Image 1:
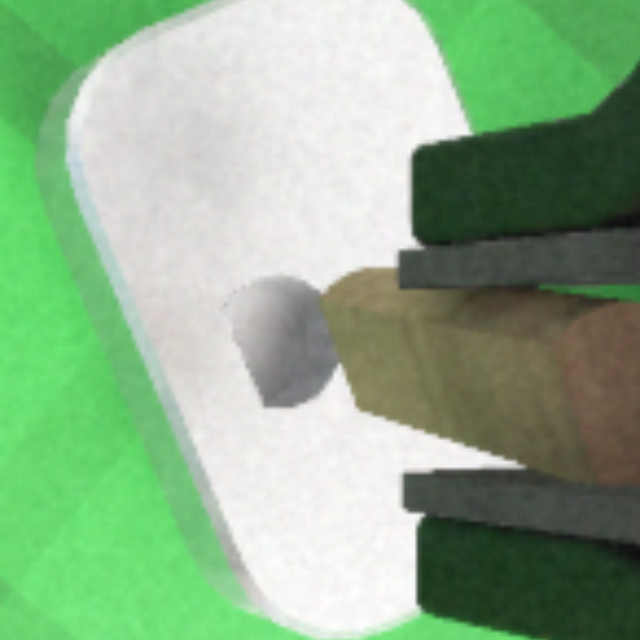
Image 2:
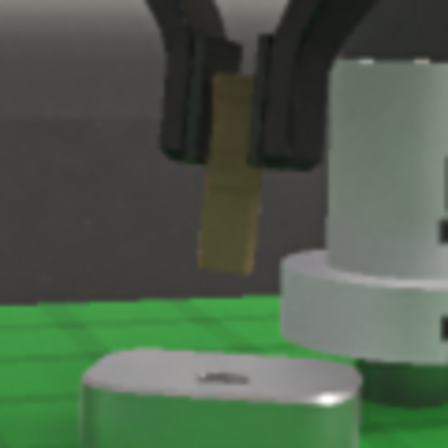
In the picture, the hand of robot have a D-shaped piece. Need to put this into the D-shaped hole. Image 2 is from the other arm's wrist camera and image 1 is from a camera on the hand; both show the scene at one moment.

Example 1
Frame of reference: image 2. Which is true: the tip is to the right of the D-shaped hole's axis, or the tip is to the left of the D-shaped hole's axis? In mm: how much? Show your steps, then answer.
Tip at [224, 268], D-shaped hole at [222, 379]
Gap along the axis ≈ 20.0 mm
Pushed straight in, it lands at [222, 378]
Its miss has a component of 0.2 px left
Scale that way ≈ 5.57 px/mm
Offset = 0.2 / 5.57 = 0.0 mm
So: 0.0 mm
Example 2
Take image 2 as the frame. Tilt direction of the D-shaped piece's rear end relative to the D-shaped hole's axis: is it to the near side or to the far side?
near side
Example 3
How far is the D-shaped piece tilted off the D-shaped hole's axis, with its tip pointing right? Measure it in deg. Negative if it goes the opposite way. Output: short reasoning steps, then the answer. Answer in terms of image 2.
Tip at [224, 268]
30 mm back along its center line: [241, 99]
If it were straight, that would be at [227, 98]
The difference has a component of 13.9 px right
At about 5.77 px/mm, that's 13.9 / 5.77 = 2.4 mm
Its rear end leans asin(2.4 / 30) = 5° that way, so its tip points left
So: -5
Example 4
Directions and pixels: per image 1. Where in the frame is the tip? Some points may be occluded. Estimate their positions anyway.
[375, 339]
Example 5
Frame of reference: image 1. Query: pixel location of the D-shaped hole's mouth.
[279, 341]
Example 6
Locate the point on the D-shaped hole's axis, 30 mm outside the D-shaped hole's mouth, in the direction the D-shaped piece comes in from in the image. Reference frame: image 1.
[431, 340]
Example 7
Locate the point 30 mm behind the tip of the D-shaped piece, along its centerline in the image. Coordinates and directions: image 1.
[585, 389]
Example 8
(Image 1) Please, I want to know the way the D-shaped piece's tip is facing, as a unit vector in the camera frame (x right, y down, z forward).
[-0.17, -0.12, 0.98]
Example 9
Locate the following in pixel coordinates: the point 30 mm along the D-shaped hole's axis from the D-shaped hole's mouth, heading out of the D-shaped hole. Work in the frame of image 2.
[226, 212]
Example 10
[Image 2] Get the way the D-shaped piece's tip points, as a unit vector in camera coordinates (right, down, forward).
[-0.09, 0.97, 0.22]
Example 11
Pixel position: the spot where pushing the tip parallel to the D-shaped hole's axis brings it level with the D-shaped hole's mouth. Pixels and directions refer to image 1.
[280, 340]
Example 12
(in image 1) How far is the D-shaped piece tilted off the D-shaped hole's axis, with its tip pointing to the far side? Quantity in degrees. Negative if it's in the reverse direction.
-1
